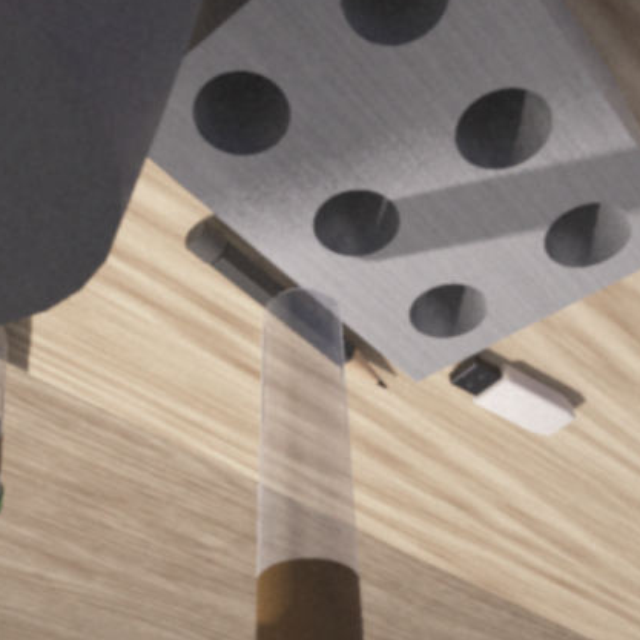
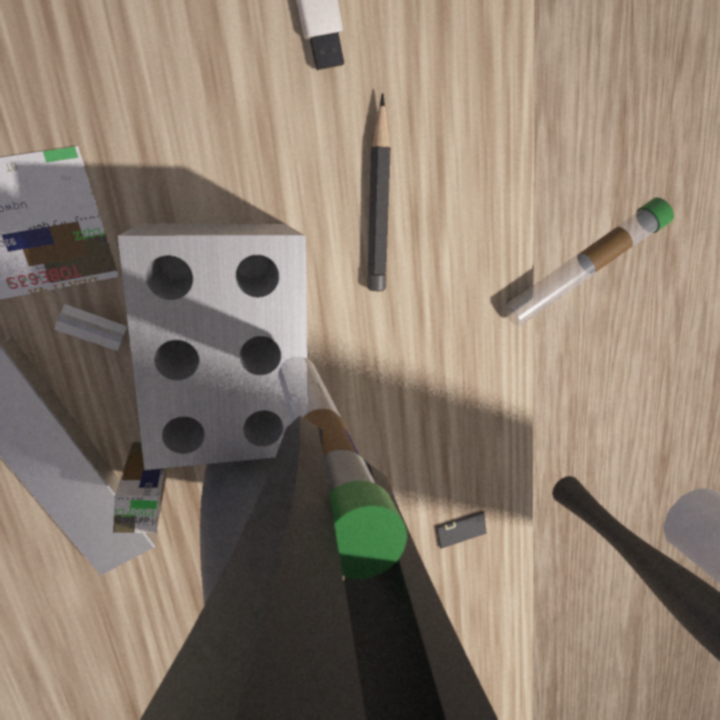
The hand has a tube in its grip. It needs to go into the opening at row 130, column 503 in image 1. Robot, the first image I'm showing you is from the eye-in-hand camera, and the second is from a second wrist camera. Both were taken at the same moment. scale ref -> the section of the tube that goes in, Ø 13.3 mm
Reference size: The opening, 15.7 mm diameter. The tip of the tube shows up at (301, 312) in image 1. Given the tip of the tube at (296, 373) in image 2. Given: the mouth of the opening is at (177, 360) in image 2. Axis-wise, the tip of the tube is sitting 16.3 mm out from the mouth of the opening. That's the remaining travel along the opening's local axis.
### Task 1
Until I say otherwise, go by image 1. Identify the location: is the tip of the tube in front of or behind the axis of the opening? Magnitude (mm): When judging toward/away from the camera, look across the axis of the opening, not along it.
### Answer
Behind, 18.0 mm
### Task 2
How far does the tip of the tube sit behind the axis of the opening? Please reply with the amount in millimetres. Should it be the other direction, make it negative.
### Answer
18.0
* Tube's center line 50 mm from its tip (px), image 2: (321, 433)
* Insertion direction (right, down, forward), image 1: [-0.01, -0.72, 0.70]
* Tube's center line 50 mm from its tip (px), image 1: (308, 593)
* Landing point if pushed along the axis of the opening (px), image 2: (291, 359)
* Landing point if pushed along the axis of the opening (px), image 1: (300, 249)
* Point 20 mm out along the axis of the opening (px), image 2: (172, 378)
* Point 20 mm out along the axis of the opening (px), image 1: (529, 208)
